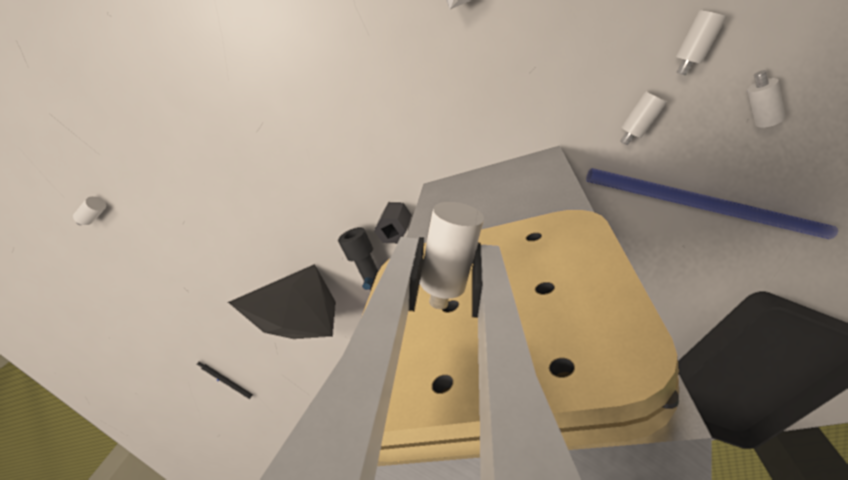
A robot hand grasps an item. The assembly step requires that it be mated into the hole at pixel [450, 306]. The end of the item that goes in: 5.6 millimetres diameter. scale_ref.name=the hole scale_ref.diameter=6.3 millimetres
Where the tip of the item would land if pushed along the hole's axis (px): (450, 332)
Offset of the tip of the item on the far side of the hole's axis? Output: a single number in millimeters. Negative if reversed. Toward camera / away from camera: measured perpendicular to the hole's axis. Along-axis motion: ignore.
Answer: -11.8
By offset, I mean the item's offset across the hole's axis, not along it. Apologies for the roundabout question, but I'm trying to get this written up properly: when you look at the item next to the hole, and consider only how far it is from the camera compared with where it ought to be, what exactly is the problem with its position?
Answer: It's too close to the camera
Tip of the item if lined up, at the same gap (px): (439, 278)
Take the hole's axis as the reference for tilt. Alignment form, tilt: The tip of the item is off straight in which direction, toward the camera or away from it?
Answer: The tip is off straight by 8° away from the camera.
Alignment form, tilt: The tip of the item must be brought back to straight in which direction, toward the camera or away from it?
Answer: The tip must be brought back 8° toward the camera.
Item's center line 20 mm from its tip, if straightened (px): (414, 248)
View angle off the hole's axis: 52 deg
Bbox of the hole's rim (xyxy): [441, 300, 459, 312]
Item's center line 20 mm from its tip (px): (451, 246)
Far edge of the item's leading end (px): (436, 297)
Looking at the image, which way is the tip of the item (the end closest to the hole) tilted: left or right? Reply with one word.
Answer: left
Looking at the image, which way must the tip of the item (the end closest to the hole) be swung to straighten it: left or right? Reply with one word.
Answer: right
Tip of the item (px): (438, 303)
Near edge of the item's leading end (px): (440, 309)
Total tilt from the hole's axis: 29 deg
